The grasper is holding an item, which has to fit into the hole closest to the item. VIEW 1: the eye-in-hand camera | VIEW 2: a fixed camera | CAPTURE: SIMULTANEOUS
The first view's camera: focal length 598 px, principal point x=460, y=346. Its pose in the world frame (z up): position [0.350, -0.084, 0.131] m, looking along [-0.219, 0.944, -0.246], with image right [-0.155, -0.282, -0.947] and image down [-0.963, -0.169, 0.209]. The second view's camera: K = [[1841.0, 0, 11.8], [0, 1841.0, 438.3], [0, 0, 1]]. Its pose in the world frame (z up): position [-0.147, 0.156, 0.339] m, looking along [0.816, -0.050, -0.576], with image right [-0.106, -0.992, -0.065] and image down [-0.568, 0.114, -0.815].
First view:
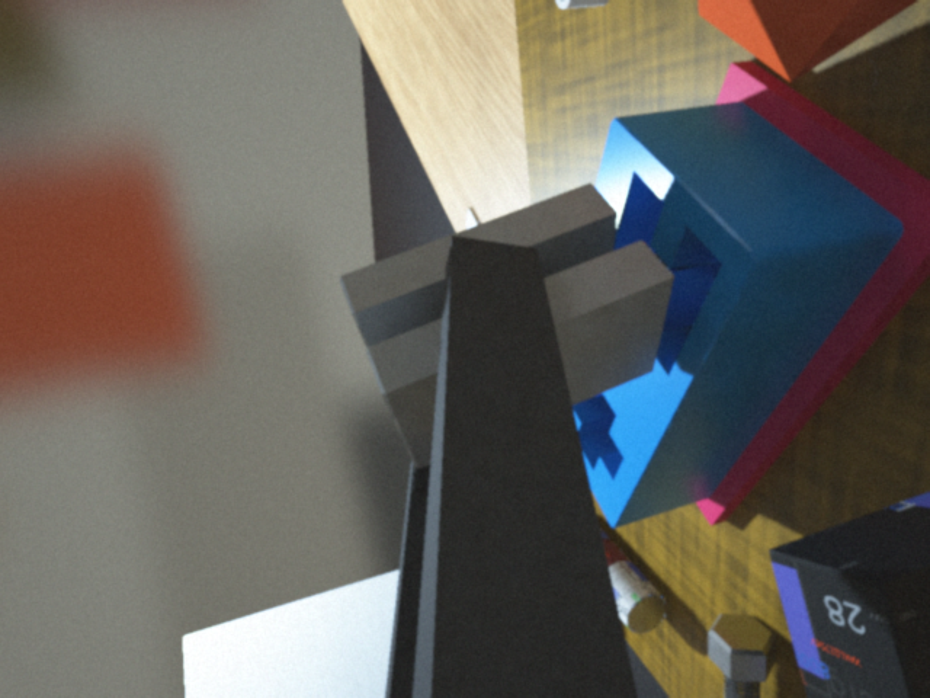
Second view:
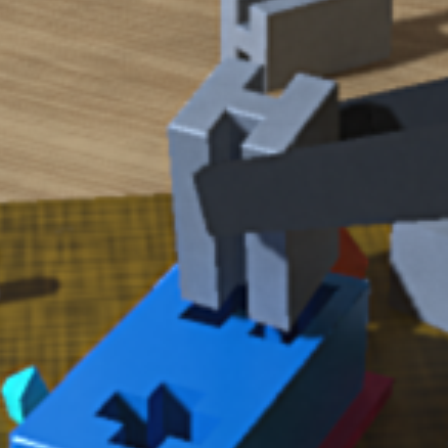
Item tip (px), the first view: x=624, y=278
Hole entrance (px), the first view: x=651, y=274
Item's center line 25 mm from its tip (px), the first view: x=534, y=314
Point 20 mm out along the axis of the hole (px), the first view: x=580, y=289
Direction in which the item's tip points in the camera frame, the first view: [0.92, -0.37, 0.12]
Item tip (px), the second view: x=260, y=279
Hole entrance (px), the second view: x=259, y=302
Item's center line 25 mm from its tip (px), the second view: x=257, y=215
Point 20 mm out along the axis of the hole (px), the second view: x=260, y=244
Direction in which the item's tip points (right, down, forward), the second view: [0.13, 0.68, 0.72]
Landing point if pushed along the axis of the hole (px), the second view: x=259, y=301
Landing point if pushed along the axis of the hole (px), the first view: x=651, y=272

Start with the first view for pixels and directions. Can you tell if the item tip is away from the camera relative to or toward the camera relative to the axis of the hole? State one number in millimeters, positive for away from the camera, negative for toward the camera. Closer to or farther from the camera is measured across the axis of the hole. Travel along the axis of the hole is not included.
0

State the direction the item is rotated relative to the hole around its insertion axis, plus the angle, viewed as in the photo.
clockwise, 2°

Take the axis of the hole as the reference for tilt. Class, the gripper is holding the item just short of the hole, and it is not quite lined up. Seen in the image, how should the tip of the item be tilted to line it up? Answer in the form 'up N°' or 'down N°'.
down 10°

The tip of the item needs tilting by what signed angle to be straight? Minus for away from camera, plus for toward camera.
-7°

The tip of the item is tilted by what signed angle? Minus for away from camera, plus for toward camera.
+7°
